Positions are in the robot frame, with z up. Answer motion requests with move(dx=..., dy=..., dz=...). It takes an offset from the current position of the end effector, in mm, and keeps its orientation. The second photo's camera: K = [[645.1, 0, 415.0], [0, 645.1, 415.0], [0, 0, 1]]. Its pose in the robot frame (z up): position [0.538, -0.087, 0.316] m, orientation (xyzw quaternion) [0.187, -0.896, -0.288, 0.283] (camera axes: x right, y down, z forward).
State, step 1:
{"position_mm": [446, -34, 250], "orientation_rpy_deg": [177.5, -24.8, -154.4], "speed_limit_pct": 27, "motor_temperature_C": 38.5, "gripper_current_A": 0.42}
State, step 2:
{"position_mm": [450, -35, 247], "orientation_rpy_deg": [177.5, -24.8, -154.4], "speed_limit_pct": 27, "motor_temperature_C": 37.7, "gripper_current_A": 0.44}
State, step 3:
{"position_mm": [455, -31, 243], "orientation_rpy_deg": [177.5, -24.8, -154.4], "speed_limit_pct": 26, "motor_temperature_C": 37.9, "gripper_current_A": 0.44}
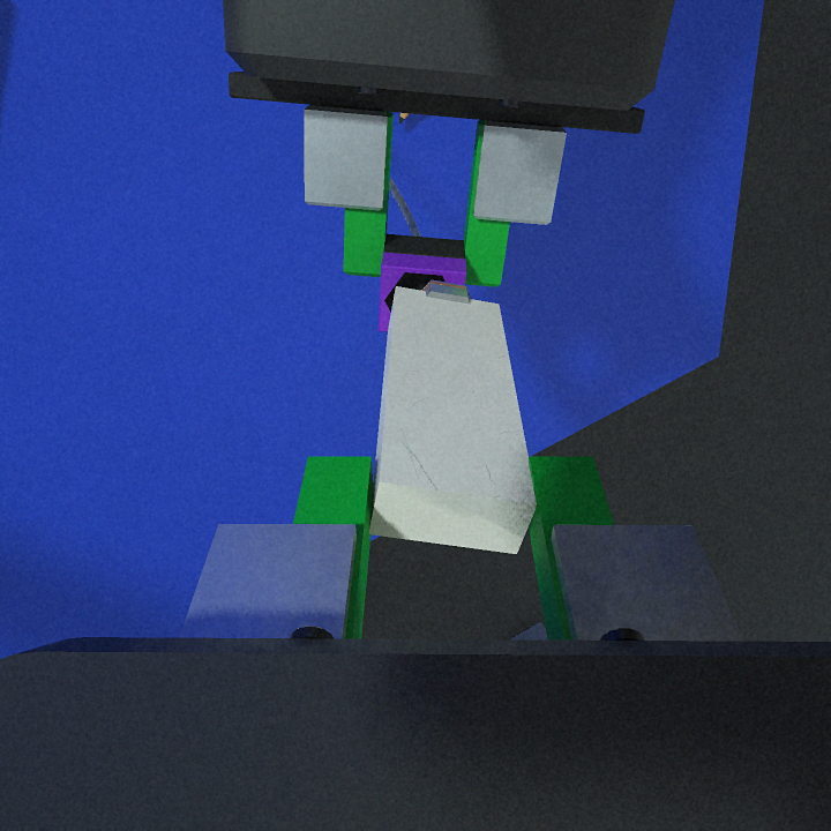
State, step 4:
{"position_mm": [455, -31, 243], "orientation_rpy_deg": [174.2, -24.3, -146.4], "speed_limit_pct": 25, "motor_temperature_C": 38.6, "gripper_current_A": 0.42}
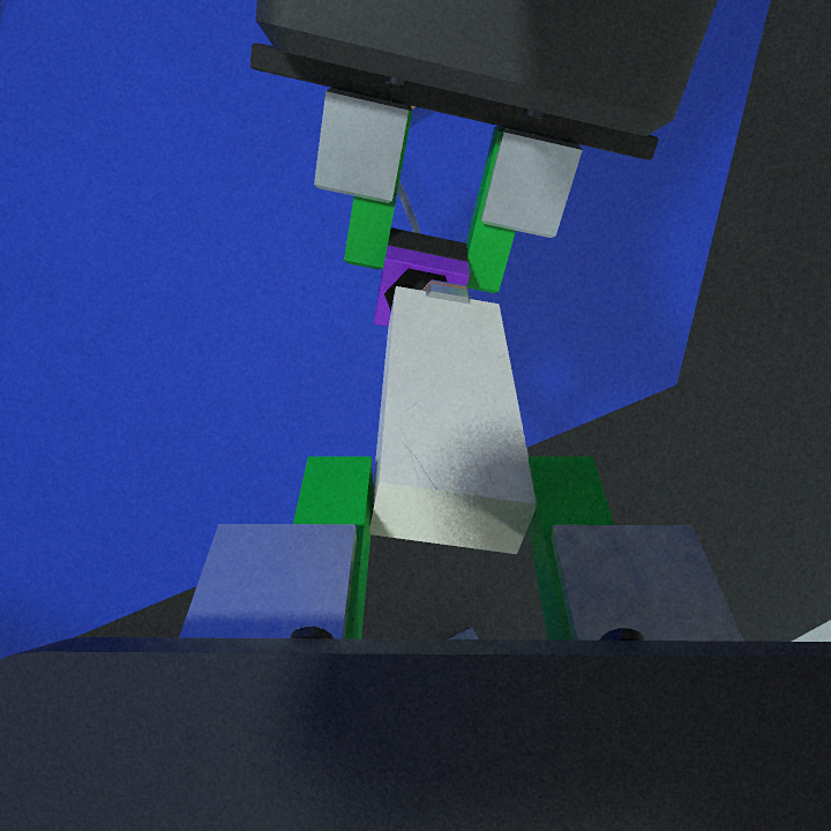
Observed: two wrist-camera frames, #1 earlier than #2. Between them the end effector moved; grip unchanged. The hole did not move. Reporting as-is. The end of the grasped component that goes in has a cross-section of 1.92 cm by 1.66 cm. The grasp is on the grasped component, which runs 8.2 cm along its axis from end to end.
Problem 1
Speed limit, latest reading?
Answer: 25%
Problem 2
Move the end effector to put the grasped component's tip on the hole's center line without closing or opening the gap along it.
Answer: move(dx=4, dy=4, dz=-3)
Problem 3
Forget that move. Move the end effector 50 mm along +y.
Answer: move(dx=0, dy=50, dz=0)
